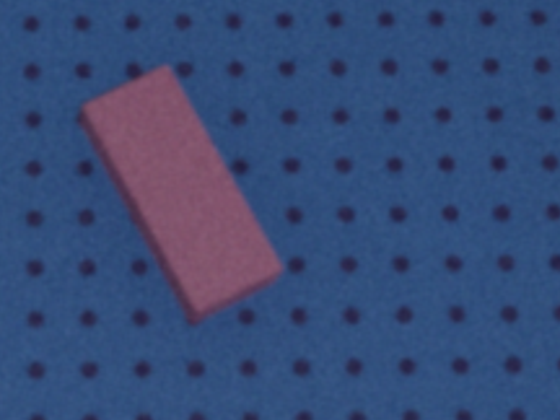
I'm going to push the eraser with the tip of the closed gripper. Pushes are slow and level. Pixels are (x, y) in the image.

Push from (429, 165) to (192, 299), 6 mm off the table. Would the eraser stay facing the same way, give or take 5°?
No.
